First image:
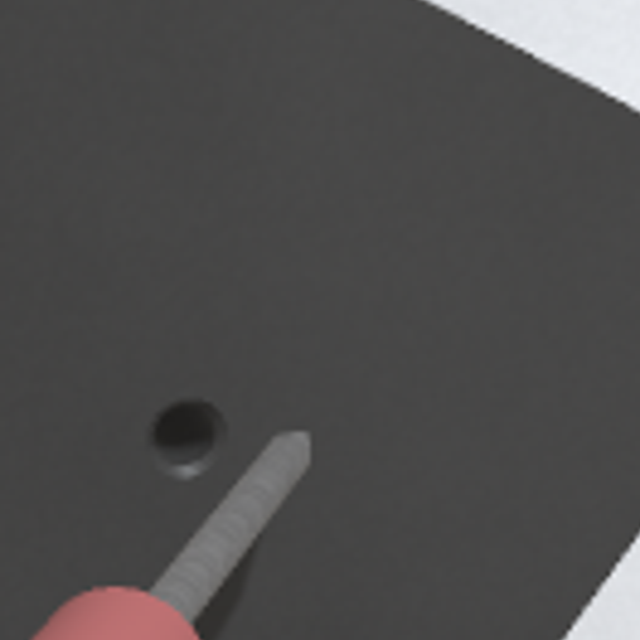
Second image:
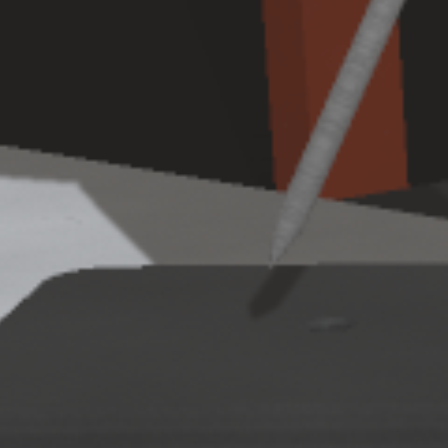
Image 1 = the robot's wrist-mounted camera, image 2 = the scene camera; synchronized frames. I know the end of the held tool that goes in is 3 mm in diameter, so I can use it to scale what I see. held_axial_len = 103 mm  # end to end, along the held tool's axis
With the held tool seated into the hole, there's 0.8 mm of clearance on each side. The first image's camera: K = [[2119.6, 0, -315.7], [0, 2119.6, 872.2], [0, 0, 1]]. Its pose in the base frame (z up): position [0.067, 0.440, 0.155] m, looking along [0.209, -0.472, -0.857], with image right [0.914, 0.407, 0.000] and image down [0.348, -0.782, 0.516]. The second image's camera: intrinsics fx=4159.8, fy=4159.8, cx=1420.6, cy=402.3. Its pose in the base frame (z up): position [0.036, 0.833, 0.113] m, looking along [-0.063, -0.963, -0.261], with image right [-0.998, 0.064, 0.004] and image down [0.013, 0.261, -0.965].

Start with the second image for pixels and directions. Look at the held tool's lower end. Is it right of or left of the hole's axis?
Left
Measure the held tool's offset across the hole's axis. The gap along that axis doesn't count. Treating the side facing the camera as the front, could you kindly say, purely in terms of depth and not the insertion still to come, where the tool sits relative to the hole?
In front of it
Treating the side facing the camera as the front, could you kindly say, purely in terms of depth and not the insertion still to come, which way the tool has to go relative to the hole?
Toward the back
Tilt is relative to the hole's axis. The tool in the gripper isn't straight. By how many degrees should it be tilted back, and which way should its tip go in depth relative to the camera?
7°, tip away from the camera
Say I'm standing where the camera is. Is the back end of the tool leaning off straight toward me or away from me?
Away
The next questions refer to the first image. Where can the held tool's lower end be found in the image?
[304, 434]
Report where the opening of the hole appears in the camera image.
[186, 438]
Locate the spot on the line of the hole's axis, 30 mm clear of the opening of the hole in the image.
[287, 608]
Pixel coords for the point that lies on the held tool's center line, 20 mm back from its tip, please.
[226, 535]
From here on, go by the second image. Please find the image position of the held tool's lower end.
[270, 266]
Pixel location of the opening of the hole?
[329, 324]
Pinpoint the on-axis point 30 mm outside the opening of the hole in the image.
[310, 39]
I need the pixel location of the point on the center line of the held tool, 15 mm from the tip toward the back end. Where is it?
[329, 132]
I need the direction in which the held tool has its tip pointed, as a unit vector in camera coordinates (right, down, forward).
[-0.41, 0.91, 0.01]
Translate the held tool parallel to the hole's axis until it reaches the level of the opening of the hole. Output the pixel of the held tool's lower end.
[275, 337]
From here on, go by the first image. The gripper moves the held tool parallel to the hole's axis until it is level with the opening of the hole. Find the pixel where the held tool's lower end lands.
[278, 398]
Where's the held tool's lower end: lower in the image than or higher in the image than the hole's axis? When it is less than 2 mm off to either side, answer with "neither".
Higher
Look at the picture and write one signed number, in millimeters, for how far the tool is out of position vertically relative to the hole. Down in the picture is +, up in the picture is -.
-3.0 mm
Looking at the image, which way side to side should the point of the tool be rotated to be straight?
Left
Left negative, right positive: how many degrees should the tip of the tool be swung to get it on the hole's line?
-28°
